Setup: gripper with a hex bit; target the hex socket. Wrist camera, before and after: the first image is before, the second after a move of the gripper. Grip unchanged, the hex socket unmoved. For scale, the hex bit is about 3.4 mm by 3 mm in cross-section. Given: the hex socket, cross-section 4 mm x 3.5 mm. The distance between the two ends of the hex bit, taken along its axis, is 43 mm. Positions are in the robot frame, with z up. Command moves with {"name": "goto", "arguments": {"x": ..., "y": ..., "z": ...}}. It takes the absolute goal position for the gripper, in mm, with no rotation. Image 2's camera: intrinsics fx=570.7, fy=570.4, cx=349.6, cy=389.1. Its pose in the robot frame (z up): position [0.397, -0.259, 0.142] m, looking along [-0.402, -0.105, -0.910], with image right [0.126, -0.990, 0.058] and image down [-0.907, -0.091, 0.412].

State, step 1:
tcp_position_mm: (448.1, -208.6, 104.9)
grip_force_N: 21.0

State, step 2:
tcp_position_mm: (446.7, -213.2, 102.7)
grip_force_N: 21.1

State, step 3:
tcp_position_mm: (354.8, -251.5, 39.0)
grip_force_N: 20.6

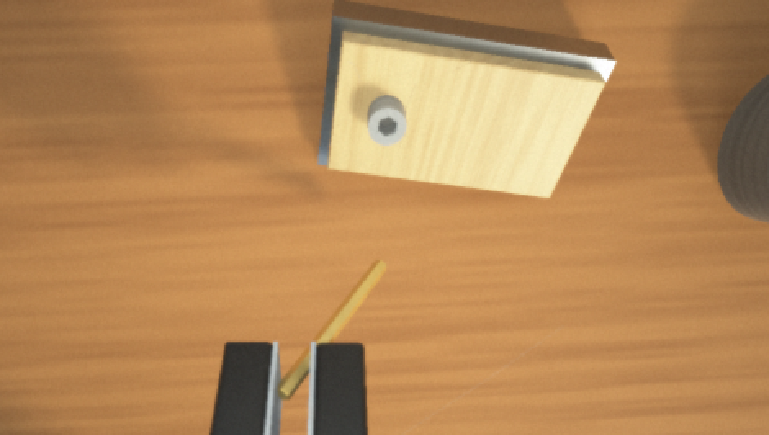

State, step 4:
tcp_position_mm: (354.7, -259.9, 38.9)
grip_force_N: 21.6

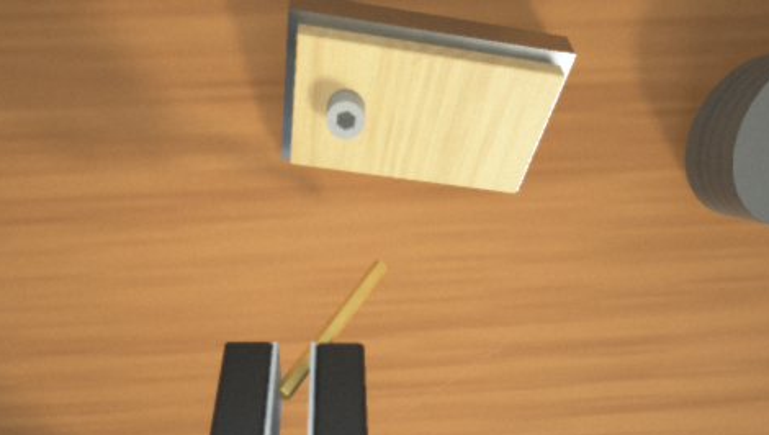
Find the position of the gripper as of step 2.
(446.7, -213.2, 102.7)

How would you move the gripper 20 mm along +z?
{"name": "goto", "arguments": {"x": 354.7, "y": -259.9, "z": 58.9}}

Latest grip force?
21.6 N
